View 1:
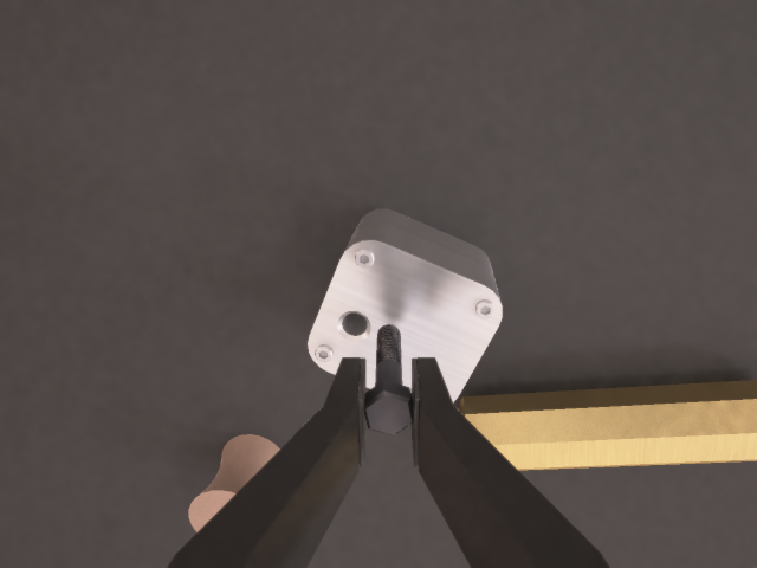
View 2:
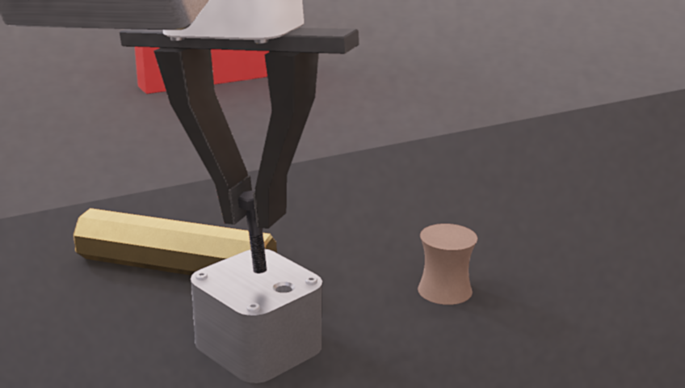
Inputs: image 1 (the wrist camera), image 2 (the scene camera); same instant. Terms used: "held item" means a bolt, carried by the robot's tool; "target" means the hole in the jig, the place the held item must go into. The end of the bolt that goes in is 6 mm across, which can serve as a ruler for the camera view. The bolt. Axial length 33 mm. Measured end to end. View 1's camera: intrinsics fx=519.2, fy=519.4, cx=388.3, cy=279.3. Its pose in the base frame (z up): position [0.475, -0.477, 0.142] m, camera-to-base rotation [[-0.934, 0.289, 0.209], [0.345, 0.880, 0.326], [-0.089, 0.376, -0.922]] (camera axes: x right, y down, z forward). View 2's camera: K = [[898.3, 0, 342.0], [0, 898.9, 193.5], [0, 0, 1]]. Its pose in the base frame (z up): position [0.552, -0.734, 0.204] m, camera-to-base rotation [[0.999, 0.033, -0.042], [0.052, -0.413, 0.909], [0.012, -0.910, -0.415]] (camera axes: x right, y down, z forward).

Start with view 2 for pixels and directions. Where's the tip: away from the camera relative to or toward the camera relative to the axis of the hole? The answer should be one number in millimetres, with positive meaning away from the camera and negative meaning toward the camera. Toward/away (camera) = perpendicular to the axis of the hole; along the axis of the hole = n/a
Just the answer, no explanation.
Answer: 3.5

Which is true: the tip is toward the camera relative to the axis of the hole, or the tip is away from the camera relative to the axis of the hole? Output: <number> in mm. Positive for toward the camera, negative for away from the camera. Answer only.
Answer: -3.5

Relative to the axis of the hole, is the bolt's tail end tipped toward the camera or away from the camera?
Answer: away

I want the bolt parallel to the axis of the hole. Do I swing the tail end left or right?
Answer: right

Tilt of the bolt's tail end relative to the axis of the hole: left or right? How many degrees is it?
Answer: left, 4°

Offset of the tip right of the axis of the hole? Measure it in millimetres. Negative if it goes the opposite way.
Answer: -9.2
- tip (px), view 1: [388, 334]
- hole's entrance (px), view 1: [354, 326]
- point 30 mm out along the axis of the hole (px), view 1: [332, 391]
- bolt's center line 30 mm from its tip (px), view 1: [388, 406]
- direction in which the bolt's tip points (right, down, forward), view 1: [0.00, -0.38, 0.92]
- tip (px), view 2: [260, 270]
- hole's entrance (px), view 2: [283, 287]
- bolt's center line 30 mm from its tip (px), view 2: [252, 201]
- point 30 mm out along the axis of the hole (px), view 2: [282, 219]
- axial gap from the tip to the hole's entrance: 5.9 mm
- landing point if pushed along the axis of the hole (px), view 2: [260, 283]
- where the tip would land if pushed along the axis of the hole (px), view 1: [390, 323]
